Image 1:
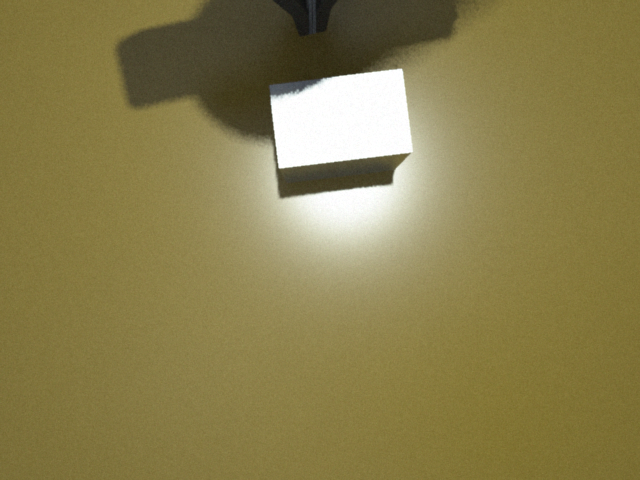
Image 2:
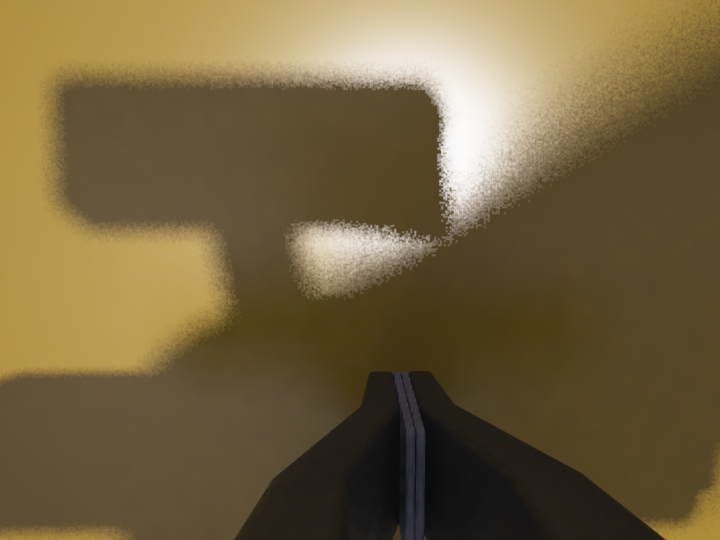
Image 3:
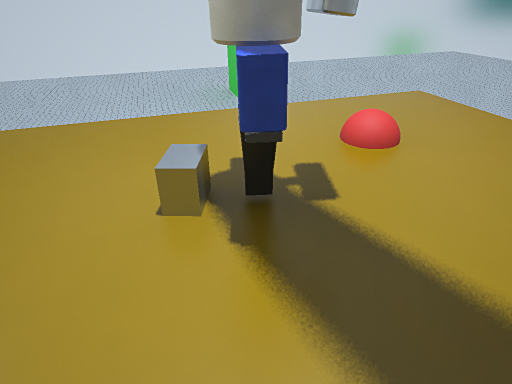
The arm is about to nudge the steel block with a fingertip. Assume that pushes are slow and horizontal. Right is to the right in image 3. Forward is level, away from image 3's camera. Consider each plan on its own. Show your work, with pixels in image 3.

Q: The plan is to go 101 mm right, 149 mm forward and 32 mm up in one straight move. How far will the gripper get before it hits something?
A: Path of the gripper's tip: [258, 191] to [343, 105]
Height above the table: 6 mm to 38 mm
Nothing is in the way.
Answer: All the way

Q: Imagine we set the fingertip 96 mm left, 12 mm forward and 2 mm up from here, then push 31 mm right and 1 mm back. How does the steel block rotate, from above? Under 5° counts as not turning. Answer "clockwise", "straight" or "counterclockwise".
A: Center of mass: [185, 178]
Path: [148, 185] to [183, 185]
Looking along the push, its line passes 14 mm left of the center of mass.
Pushing on the left turns it clockwise.
Answer: clockwise

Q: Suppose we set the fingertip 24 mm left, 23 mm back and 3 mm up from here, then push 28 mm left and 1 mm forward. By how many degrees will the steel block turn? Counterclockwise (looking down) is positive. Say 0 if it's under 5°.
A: Center of mass: [185, 178]
Path: [228, 202] to [192, 202]
Looking along the push, its line passes 18 mm left of the center of mass.
Pushing on the left turns it clockwise.
Answer: -27
